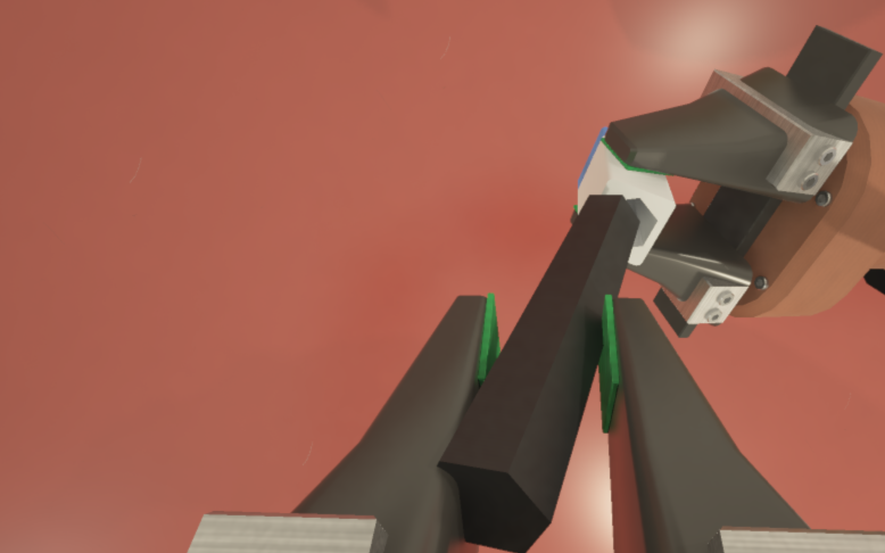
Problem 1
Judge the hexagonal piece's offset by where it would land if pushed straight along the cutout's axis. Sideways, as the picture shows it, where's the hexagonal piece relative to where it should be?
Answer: Too far left
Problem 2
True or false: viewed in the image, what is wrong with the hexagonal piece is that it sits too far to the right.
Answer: False
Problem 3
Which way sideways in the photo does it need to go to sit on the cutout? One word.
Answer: right
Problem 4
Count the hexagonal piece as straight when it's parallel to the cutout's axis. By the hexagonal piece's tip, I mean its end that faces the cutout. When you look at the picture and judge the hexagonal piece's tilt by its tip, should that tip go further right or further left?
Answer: The tip should go further left.
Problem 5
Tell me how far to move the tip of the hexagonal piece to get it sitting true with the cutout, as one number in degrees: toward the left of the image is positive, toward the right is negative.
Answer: 12°
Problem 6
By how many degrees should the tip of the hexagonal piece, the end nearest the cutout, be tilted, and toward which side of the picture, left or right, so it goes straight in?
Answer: 12° to the left
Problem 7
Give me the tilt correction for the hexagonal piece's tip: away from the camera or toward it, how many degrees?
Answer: Toward the camera, 7°
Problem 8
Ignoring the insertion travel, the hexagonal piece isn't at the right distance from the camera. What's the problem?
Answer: It's too close to the camera.
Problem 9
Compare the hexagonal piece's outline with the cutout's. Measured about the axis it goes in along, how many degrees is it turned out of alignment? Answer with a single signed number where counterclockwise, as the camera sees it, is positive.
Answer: -2 degrees
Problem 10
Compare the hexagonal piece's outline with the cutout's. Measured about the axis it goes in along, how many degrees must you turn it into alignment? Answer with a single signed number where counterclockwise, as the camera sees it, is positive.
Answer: +2 degrees
